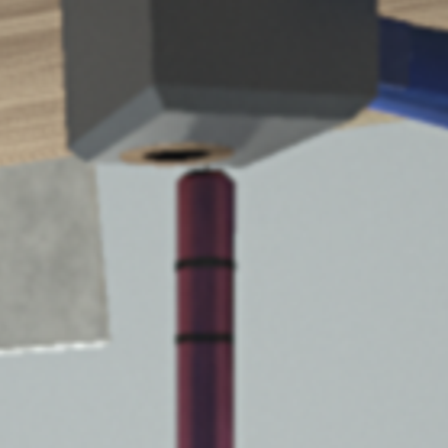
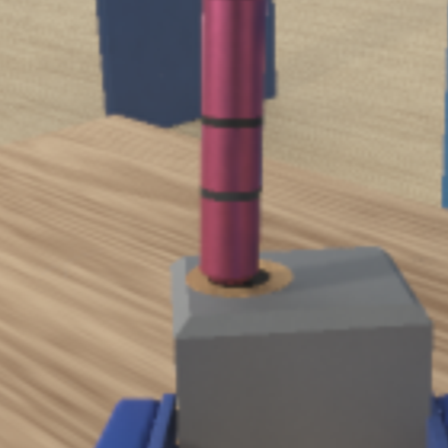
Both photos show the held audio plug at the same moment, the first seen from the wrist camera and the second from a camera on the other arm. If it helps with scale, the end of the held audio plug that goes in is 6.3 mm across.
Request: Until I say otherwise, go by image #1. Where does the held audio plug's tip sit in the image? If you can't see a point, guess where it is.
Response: (205,173)
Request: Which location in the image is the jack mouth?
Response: (176,155)
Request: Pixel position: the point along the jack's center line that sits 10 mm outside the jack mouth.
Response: (179,256)
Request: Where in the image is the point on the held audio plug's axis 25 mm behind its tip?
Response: (205,417)
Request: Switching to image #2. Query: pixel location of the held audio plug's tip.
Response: (229,277)
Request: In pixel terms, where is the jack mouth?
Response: (239,277)
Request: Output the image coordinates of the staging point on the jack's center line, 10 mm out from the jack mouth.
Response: (237,189)
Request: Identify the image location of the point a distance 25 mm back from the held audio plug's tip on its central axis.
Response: (233,39)
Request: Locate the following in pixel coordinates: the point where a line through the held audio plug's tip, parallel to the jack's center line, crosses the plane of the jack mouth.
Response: (229,290)
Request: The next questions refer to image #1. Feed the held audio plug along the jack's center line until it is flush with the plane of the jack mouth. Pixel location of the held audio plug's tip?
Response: (205,158)
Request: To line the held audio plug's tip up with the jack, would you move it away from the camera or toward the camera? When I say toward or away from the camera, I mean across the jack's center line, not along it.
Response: toward
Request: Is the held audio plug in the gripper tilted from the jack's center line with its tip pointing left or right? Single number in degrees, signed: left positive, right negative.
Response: -2
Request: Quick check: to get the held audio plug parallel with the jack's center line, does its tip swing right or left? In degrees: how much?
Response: left, 2 degrees
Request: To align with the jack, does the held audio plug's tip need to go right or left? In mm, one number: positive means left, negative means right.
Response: 2.9
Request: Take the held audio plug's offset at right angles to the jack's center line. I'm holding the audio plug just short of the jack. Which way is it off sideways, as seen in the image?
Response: Right.
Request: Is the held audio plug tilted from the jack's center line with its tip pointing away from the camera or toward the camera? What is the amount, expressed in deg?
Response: away, 4 degrees
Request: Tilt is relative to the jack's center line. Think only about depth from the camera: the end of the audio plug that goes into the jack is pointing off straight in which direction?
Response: Away from the camera
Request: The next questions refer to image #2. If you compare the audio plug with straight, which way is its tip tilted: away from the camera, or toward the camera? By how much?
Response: Toward the camera, 3 degrees
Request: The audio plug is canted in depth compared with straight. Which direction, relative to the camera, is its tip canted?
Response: Toward the camera
